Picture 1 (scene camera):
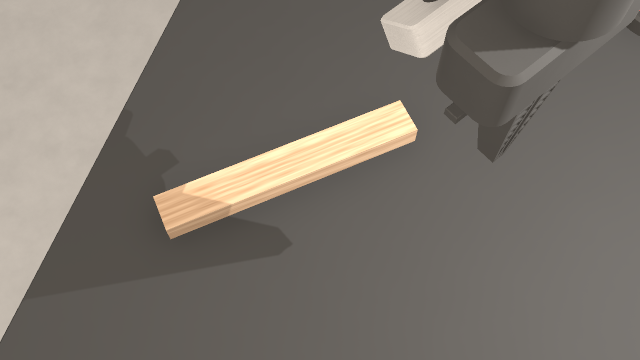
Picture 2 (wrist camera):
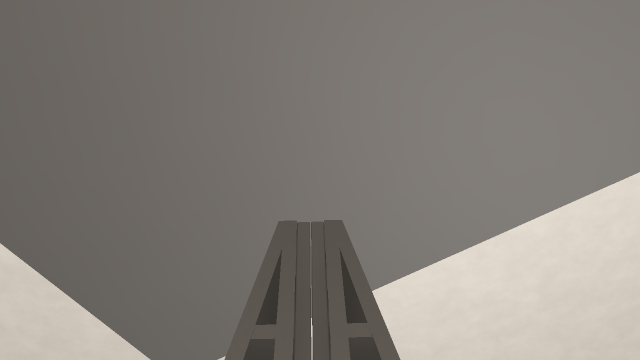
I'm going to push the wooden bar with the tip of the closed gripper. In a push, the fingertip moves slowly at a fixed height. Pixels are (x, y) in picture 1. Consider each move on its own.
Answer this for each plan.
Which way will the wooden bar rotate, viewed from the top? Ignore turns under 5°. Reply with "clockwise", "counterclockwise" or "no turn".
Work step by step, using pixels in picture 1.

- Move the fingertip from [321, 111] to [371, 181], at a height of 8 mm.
Center of mass: [288, 167]
Looking along the push, its line passes 60 mm left of the center of mass.
Pushing on the left turns it clockwise.
Answer: clockwise

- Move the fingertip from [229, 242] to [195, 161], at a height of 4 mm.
Center of mass: [288, 167]
Looking along the push, its line passes 79 mm left of the center of mass.
Pushing on the left turns it clockwise.
Answer: clockwise

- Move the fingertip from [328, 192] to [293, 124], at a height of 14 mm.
Center of mass: [288, 167]
Looking along the push, its line passes 22 mm right of the center of mass.
Pushing on the right turns it counterclockwise.
Answer: counterclockwise

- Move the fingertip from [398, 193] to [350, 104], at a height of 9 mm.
Center of mass: [288, 167]
Looking along the push, its line passes 84 mm right of the center of mass.
Pushing on the right turns it counterclockwise.
Answer: counterclockwise

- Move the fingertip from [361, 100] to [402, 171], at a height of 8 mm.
Center of mass: [288, 167]
Looking along the push, its line passes 97 mm left of the center of mass.
Pushing on the left turns it clockwise.
Answer: clockwise

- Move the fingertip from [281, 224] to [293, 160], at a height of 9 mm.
Center of mass: [288, 167]
Looking along the push, its line passes 3 mm right of the center of mass.
That leaves almost no lever to turn it.
Answer: no turn
